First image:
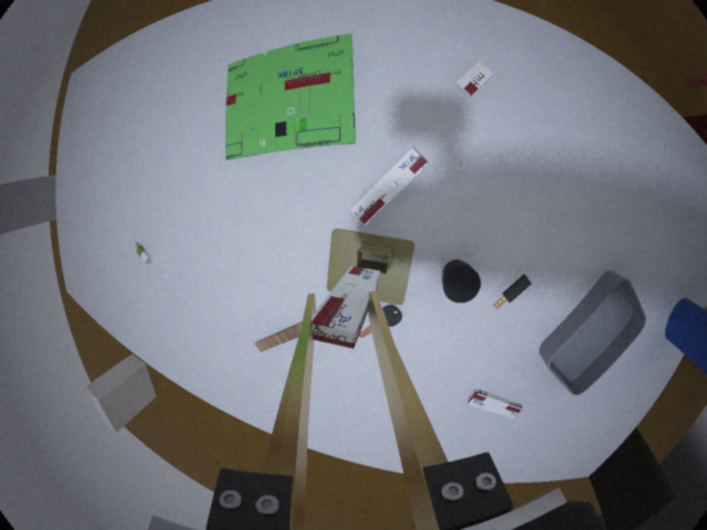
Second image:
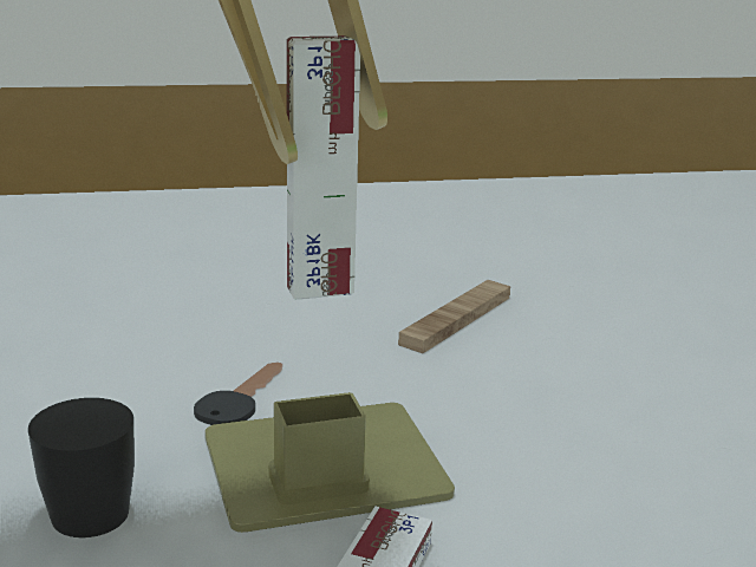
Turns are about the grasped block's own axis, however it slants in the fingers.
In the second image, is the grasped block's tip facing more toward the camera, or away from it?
Away

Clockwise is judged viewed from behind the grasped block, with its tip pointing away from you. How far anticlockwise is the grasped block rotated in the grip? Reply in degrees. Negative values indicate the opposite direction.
-7

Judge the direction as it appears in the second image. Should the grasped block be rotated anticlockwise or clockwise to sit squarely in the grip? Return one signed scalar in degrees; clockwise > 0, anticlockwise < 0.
-7

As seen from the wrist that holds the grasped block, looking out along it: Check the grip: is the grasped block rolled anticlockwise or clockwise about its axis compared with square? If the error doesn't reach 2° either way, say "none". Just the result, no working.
Clockwise
